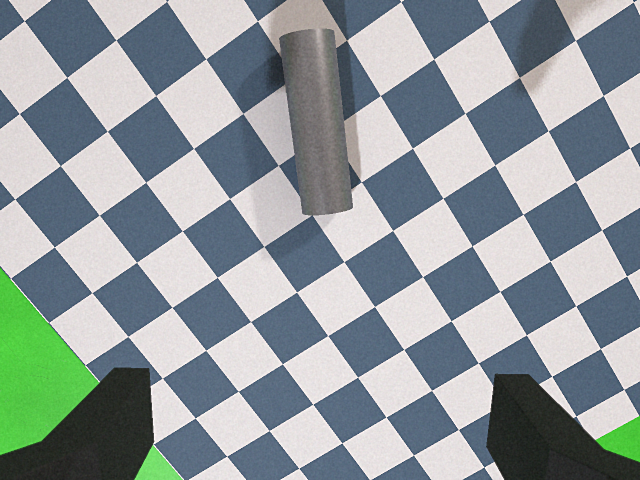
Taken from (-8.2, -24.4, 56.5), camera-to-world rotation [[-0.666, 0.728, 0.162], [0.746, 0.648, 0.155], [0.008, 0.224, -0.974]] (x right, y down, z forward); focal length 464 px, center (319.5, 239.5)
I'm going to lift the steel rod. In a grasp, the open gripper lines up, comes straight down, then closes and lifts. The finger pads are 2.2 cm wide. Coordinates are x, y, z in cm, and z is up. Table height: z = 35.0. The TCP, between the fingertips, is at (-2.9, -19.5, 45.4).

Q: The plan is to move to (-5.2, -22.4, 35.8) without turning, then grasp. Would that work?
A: Yes
